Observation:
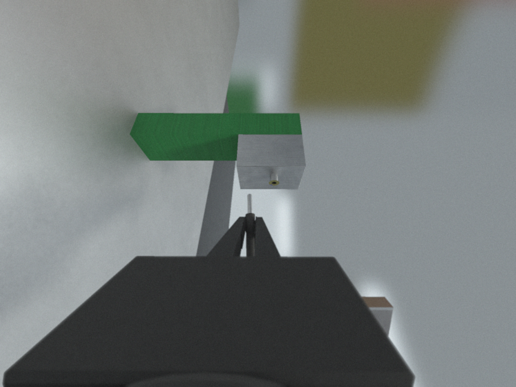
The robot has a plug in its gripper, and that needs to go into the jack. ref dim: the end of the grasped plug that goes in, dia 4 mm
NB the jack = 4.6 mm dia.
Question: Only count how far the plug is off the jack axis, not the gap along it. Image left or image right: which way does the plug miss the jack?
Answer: Image left

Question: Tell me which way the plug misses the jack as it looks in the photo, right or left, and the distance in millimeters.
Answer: Left, 21.6 millimeters

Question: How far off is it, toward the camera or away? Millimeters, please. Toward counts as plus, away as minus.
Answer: +12.0 mm

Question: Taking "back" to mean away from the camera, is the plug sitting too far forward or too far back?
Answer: too far forward

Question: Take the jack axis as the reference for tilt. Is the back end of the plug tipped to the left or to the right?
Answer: right

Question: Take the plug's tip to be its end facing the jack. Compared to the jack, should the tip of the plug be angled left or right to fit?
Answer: Right.
